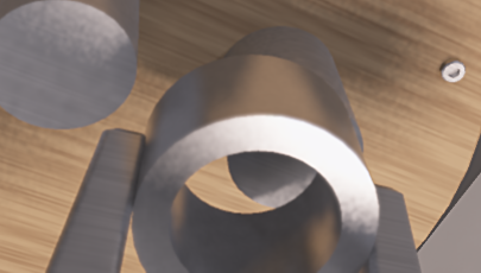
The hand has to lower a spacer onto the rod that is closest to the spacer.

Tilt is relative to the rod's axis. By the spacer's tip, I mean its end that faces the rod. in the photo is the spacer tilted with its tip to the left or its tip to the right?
right

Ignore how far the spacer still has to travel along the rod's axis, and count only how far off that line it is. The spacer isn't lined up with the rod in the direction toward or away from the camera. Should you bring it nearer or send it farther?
Farther

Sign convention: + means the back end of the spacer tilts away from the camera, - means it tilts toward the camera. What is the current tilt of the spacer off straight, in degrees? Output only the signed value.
-7

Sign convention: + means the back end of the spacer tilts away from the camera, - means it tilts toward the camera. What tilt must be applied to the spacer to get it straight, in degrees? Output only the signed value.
+7

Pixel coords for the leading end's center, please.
(249, 150)

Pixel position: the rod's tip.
(295, 155)

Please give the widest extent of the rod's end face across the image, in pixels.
137

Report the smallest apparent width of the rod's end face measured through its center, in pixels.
108

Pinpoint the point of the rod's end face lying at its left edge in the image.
(228, 170)

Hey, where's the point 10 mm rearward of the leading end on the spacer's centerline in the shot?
(253, 192)

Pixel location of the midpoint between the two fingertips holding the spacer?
(252, 169)

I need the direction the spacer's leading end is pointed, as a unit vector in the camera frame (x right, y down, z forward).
[-0.06, -0.34, 0.94]

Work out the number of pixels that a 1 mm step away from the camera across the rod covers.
5.4

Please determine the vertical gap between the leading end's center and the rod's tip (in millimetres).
3.9

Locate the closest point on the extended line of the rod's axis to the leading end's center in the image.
(300, 173)

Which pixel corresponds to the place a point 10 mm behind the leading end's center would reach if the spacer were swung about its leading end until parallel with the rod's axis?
(257, 199)

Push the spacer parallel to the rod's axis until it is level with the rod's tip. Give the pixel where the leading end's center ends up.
(246, 132)

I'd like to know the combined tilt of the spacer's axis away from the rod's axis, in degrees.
7
